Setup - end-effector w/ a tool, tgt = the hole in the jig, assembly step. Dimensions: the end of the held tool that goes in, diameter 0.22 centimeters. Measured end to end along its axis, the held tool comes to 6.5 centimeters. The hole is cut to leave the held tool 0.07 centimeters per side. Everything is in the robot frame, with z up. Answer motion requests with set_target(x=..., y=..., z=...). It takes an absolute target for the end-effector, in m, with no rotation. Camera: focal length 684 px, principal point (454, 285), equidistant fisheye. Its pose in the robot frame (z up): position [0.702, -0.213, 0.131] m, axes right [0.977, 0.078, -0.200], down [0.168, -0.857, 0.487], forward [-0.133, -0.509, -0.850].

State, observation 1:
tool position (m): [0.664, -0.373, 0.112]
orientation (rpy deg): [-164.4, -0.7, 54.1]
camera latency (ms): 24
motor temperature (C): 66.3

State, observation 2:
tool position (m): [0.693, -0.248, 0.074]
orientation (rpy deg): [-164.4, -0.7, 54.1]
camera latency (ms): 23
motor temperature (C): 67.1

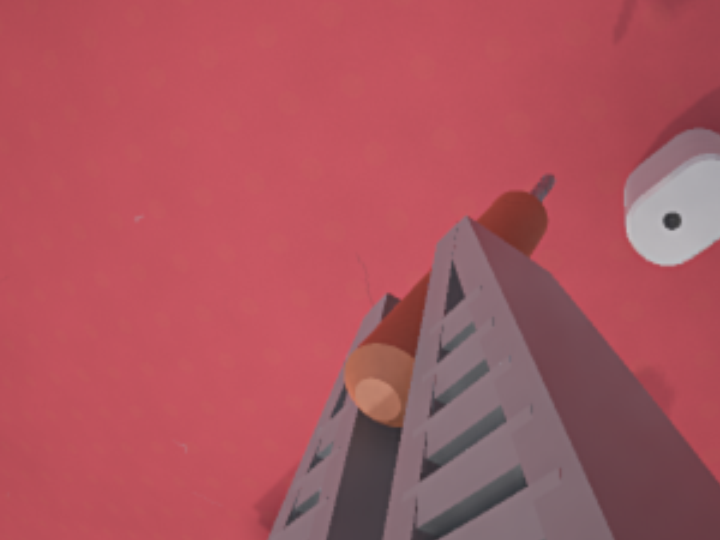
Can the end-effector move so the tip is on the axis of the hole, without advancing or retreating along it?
set_target(x=0.716, y=-0.257, z=0.074)

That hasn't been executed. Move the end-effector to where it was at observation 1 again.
set_target(x=0.664, y=-0.373, z=0.112)

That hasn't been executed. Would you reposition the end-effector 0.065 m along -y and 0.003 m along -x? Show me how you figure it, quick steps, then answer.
Now at [0.693, -0.248, 0.074]
Move by [-0.003, -0.065, 0.000]
x: 0.693 - 0.003 = 0.690
y: -0.248 - 0.065 = -0.313
z: 0.074 + 0.000 = 0.074
Answer: set_target(x=0.690, y=-0.313, z=0.074)
